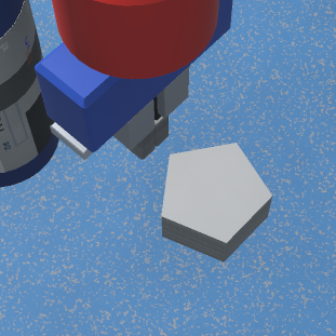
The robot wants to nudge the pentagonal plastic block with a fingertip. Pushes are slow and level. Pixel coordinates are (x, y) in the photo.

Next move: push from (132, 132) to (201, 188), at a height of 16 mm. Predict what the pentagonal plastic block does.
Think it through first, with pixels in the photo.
In the photo, it goes mostly right.
The center of mass is at (212, 200).
The push's line passes through the center of mass.
Pushing right, through the center of mass, slides it with almost no turn.
Answer: It slides along with almost no turn.
